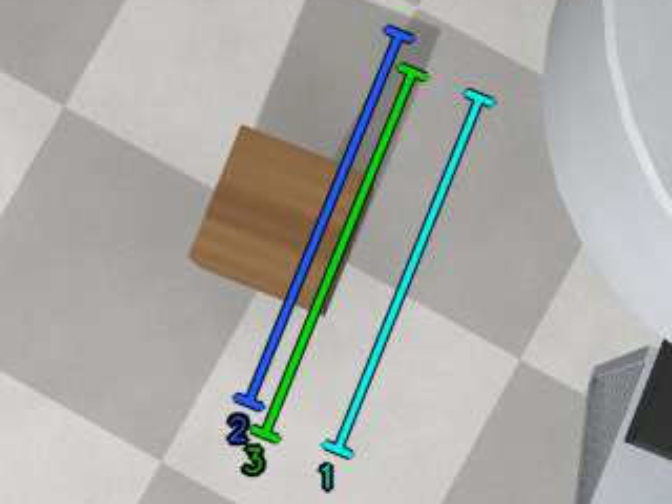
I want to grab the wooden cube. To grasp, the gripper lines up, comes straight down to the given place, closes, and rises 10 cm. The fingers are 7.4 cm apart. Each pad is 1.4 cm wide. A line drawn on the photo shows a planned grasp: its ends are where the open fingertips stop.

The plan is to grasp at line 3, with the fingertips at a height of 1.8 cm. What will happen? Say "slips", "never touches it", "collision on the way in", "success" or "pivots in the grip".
success
